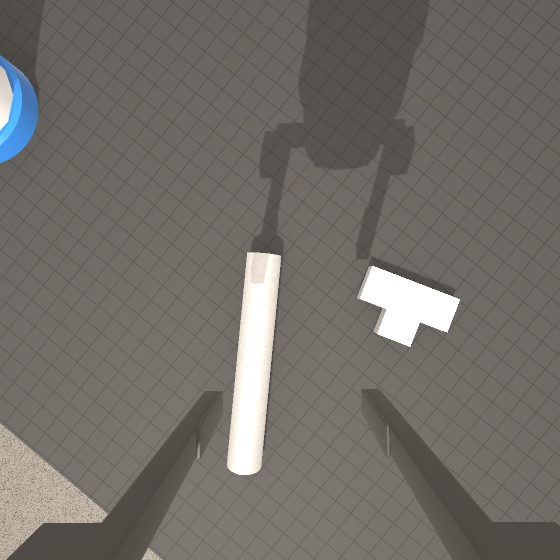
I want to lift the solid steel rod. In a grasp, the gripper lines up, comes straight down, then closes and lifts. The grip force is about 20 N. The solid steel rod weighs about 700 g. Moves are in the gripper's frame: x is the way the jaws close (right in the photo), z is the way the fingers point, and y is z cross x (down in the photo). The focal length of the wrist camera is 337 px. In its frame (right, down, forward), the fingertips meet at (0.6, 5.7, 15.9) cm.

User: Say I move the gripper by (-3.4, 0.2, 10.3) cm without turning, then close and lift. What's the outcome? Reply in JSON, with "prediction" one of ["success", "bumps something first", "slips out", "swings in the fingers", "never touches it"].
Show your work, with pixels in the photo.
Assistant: Open fingertips: (205, 359) and (288, 358)
Their height above the table: 1.1 cm
Way in: clear.
The fingers overlap it by 1.5 cm from their tips.
Width at the pads: 2.7 cm
Once gripped, the pads press on it about 5° from head-on.
Weight: about 700 g
Center of mass: (254, 359), 0.0 cm horizontally from the middle of where it's gripped
The pads can hold that.
Answer: {"prediction": "success"}
